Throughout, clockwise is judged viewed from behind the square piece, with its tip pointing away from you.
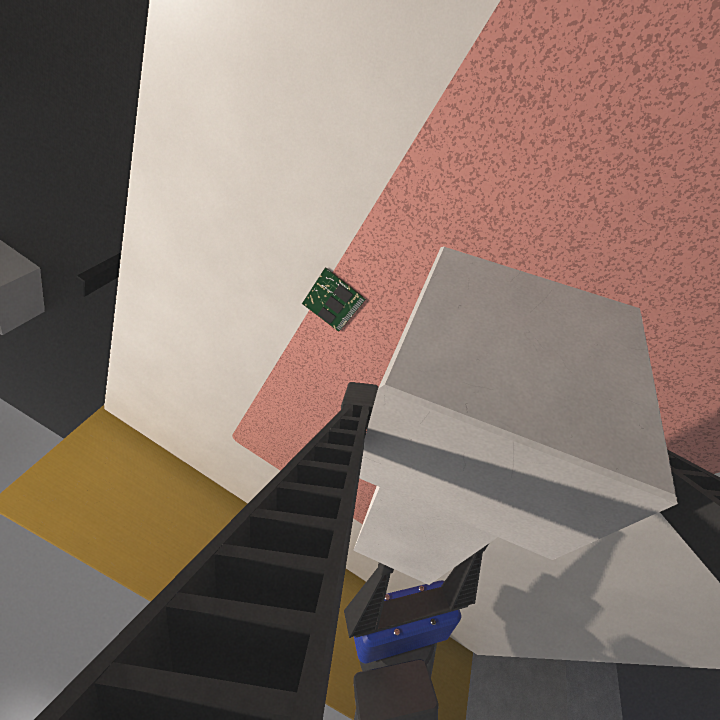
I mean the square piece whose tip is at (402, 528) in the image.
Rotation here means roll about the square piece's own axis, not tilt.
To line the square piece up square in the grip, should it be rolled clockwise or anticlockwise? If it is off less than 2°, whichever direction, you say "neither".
anticlockwise

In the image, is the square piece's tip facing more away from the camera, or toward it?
away
